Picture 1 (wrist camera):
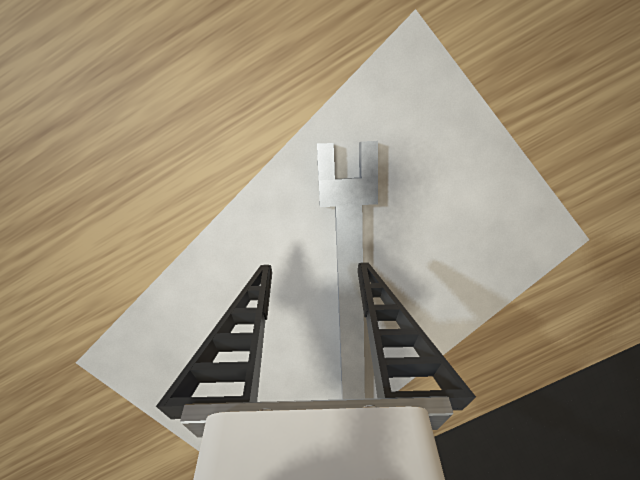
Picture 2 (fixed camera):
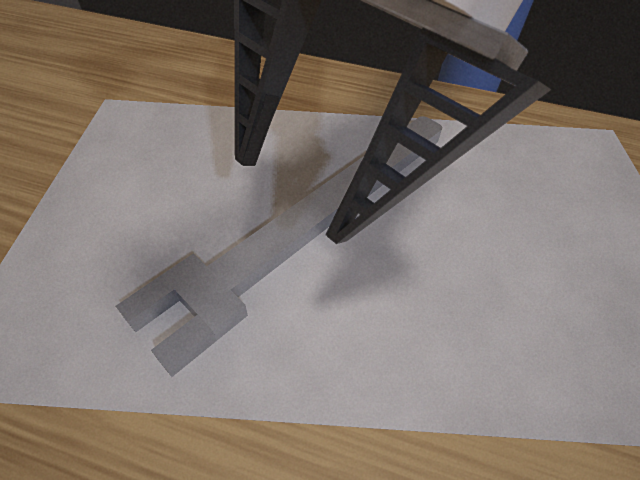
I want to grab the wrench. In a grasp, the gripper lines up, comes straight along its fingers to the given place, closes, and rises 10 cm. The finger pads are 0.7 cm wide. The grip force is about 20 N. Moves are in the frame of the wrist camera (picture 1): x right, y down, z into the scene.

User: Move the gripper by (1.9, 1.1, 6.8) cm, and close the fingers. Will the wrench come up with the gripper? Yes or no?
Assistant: Yes

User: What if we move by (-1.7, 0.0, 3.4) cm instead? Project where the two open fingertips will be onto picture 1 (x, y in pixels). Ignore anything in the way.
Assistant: (254, 263) and (325, 262)

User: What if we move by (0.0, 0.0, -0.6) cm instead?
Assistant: (269, 269) and (359, 267)

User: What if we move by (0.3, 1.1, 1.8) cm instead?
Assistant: (281, 283) and (358, 281)

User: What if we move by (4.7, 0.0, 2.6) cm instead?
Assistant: (354, 264) and (428, 263)

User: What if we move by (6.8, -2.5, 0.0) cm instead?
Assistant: (398, 222) and (484, 220)

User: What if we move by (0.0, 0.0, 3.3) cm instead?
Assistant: (280, 263) and (351, 262)

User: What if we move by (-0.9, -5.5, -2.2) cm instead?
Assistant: (244, 154) and (344, 153)
